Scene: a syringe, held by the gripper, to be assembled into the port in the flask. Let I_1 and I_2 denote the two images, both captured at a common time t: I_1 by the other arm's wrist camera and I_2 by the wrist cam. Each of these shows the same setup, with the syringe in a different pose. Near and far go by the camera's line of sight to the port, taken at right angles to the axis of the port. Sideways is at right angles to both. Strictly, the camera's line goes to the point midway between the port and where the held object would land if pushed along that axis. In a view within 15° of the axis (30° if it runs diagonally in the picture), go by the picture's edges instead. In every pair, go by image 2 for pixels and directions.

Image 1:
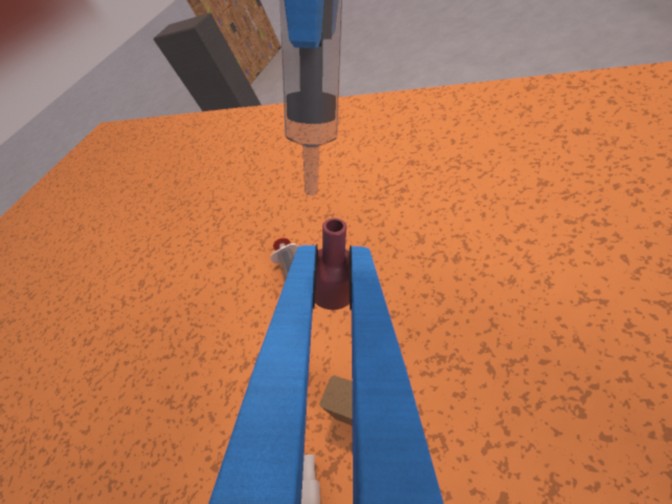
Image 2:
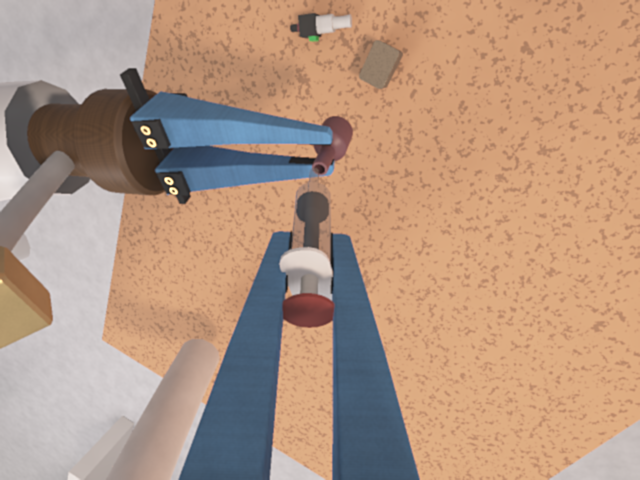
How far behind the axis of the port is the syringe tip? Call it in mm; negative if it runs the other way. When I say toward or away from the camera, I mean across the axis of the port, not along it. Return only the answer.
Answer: -8.4
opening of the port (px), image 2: (319, 169)
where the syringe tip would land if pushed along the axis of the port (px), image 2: (321, 156)

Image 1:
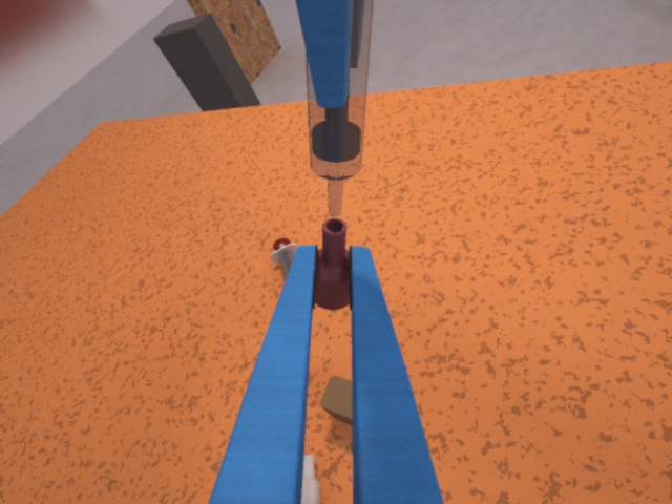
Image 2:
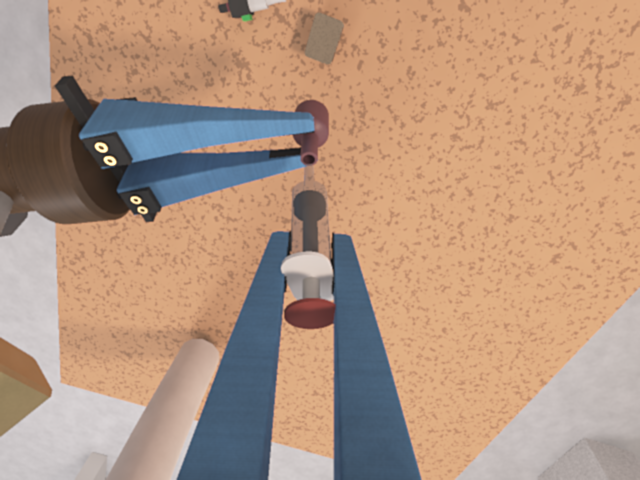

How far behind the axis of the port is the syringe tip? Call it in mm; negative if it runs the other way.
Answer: -0.1
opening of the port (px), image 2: (309, 159)
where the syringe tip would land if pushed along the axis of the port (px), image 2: (309, 159)
